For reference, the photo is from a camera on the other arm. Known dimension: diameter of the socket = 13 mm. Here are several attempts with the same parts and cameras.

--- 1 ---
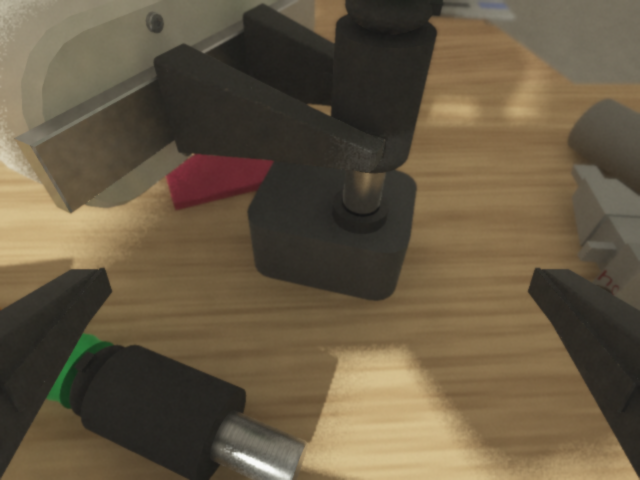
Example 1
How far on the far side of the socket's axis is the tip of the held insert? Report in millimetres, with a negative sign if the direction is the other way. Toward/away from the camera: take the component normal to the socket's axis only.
0
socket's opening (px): [361, 203]

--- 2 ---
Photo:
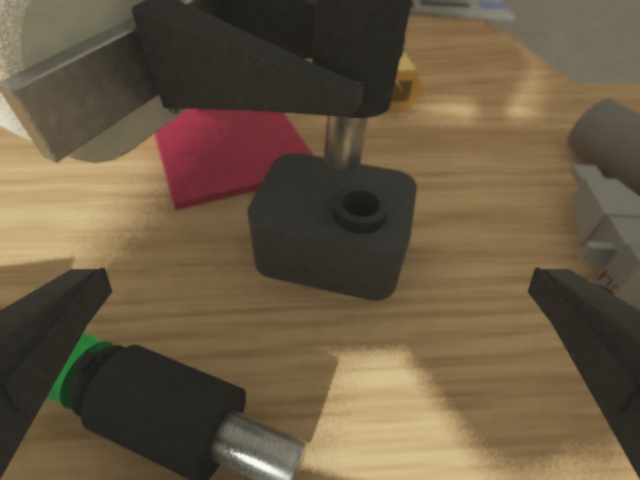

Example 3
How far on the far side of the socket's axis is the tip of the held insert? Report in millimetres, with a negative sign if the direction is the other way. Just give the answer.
7
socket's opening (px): [361, 203]

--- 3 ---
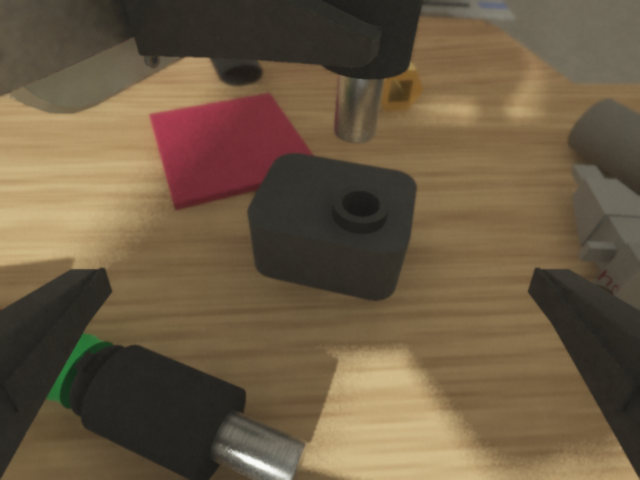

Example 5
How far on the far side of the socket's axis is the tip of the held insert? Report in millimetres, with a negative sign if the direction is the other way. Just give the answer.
2
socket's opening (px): [361, 203]
